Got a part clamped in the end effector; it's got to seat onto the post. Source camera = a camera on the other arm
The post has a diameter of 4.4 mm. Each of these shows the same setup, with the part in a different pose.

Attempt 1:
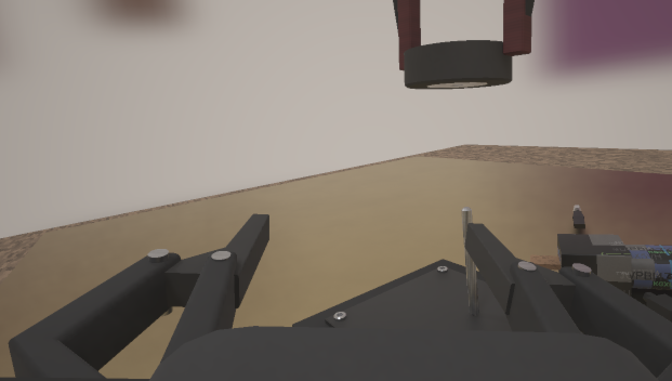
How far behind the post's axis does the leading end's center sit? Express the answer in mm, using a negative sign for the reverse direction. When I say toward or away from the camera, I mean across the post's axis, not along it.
0.0
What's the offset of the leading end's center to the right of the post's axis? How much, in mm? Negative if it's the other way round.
0.0
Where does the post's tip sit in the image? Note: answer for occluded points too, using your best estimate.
(466,207)

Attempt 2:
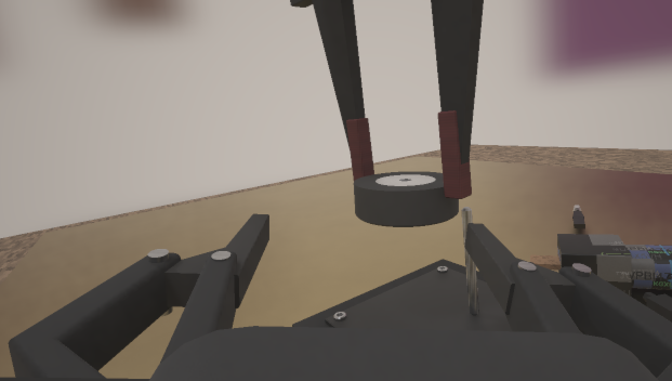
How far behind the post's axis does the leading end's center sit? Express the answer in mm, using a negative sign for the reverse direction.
-8.9
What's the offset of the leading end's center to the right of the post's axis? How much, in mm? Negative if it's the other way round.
-25.0
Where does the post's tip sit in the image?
(466,207)

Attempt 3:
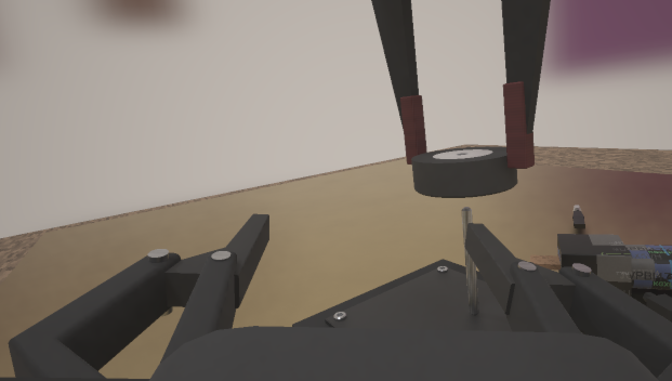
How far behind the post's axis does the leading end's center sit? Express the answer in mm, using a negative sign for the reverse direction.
0.0
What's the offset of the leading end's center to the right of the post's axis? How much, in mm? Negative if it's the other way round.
0.0
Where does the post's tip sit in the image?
(466,207)

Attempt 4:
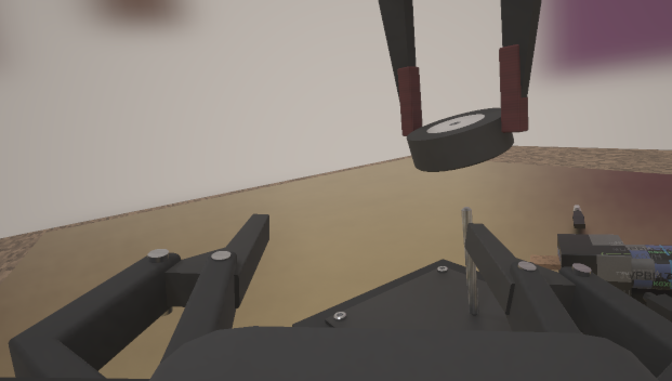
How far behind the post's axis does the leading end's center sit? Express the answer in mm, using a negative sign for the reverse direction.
3.8
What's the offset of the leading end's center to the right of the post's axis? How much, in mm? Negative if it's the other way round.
0.4
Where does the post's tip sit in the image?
(466,207)

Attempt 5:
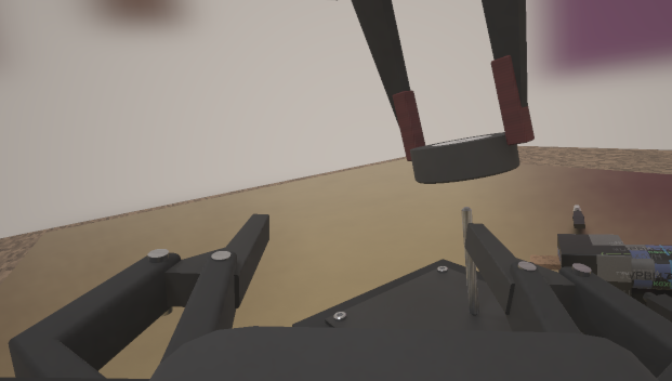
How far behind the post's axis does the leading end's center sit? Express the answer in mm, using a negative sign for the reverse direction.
-2.9
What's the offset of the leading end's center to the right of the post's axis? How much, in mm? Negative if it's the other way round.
1.1
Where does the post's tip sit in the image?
(466,207)

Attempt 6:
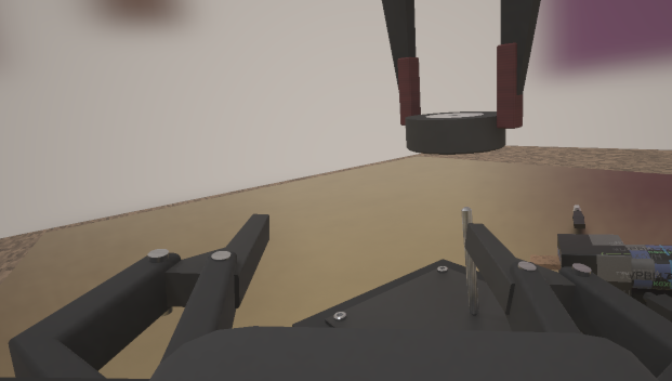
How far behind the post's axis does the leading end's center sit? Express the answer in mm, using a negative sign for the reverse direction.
8.2
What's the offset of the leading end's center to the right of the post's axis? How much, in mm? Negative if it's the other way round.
-2.8
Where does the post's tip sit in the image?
(466,207)

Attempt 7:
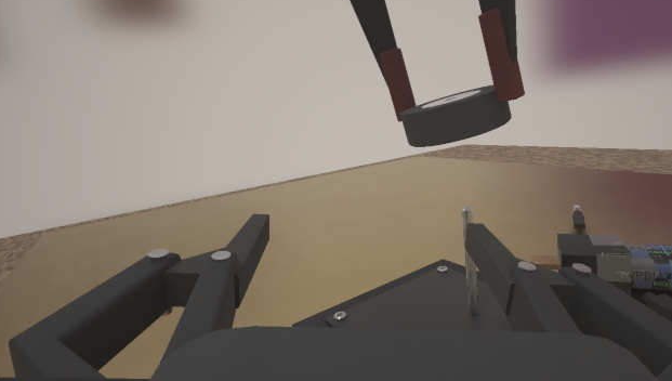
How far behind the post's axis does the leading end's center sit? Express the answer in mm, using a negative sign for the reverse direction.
-0.9
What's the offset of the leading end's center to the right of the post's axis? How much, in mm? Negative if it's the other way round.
-0.7
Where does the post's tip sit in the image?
(466,207)

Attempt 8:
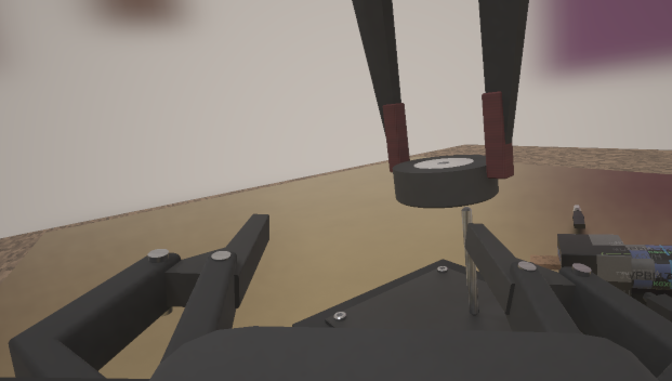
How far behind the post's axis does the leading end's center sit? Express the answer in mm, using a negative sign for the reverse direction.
-3.4
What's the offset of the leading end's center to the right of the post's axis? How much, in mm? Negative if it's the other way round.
-8.0
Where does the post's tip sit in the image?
(466,207)
